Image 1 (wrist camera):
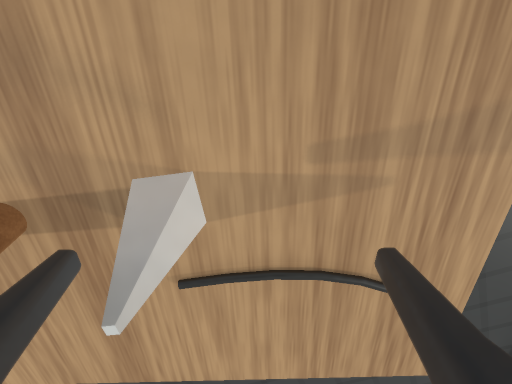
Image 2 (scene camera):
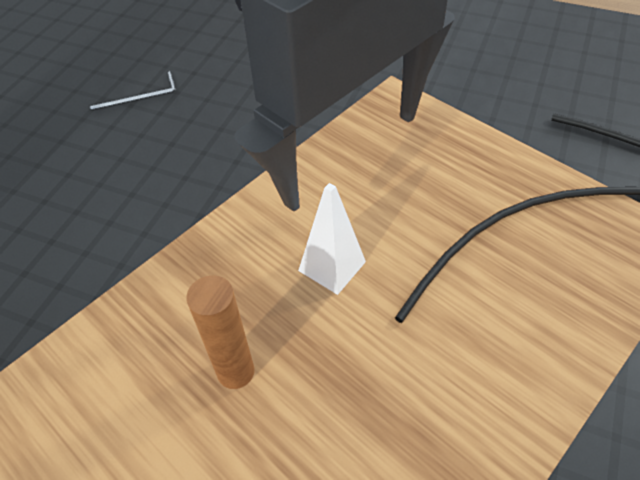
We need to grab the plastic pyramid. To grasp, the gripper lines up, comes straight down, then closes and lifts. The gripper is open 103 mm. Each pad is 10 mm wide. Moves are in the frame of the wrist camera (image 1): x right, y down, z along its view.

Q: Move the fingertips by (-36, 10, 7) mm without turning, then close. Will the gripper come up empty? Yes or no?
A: No

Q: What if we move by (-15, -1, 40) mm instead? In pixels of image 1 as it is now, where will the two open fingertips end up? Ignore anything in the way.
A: (97, 238) and (310, 237)

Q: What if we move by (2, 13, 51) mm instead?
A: (140, 261) and (339, 260)

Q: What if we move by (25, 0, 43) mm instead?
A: (180, 239) and (391, 238)

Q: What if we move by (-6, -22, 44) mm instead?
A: (119, 194) and (328, 193)
